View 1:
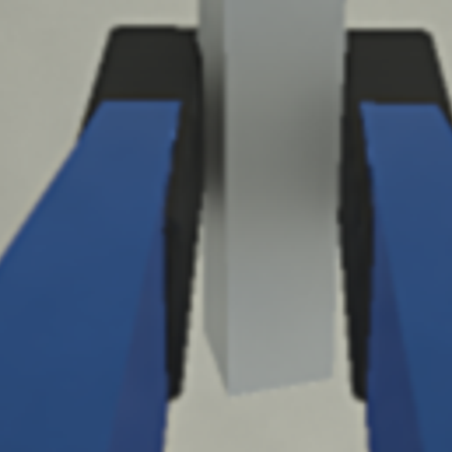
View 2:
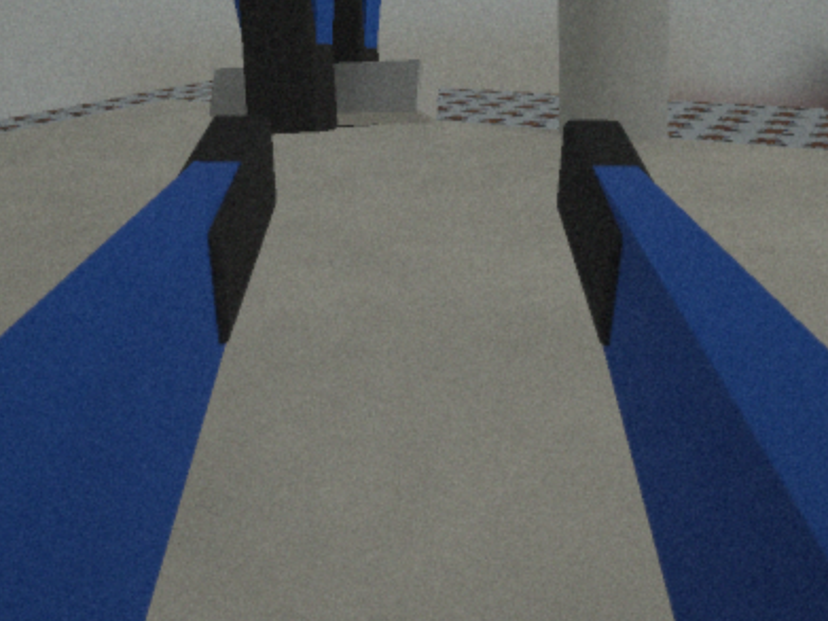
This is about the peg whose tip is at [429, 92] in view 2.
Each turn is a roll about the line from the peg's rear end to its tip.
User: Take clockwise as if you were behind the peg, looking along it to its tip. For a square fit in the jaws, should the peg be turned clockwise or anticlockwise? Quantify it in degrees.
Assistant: 16° clockwise

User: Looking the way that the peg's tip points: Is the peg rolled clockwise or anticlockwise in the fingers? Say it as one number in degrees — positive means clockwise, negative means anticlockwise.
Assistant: -16

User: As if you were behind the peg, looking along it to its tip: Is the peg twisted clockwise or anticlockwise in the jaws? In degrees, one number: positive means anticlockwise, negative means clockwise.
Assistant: 16
